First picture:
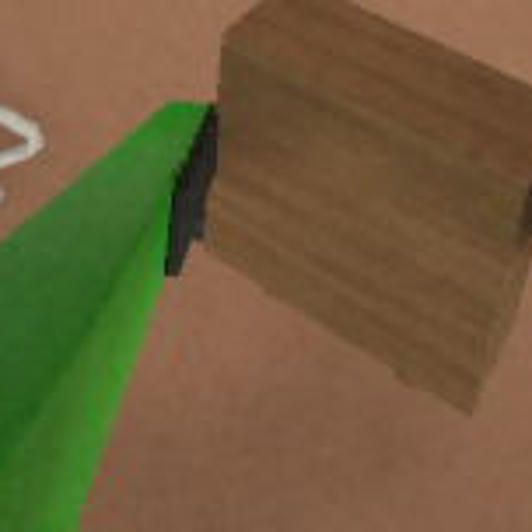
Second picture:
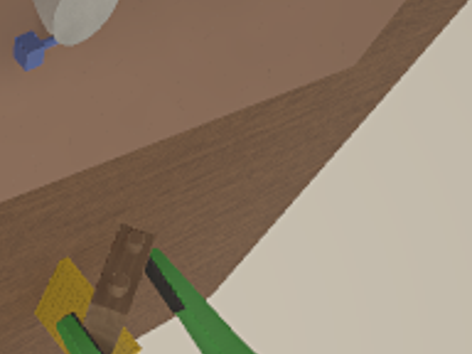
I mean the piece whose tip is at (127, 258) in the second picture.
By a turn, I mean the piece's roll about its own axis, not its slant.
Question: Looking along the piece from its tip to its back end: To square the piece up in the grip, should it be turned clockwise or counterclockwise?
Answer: Clockwise
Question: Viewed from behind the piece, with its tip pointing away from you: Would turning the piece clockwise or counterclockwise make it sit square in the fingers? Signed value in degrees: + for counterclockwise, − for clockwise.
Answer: 28
